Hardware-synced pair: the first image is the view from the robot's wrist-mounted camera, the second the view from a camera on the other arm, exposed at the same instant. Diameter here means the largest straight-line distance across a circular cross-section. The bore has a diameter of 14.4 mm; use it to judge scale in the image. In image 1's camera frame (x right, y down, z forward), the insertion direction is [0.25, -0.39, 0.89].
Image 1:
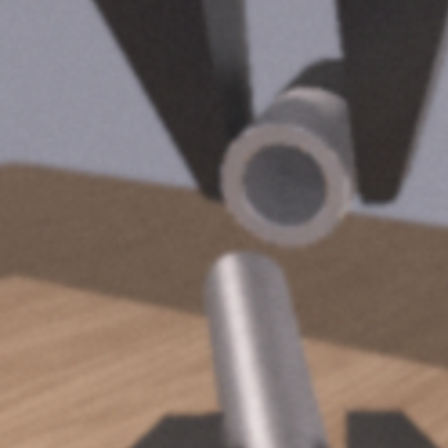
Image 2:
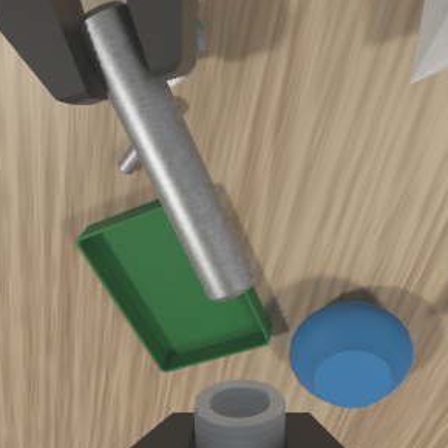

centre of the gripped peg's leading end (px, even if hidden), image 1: x=244, y=285
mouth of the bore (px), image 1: x=283, y=187
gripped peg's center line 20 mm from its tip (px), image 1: x=257, y=353
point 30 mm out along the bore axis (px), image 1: x=221, y=269
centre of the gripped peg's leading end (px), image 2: x=234, y=291
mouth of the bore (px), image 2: x=239, y=399
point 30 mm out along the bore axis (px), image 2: x=237, y=276
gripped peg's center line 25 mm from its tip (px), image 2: x=184, y=186
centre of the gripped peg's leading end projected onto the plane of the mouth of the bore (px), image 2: x=236, y=389
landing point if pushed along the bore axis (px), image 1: x=292, y=215
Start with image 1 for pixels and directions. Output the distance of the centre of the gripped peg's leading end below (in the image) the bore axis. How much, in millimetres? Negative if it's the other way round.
+4.9
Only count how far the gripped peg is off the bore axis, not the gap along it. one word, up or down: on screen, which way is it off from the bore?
down
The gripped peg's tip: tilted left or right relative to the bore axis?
left
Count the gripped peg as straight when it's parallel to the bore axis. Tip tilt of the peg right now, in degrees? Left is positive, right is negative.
+23°
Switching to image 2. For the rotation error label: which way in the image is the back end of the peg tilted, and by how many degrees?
Left, 24°
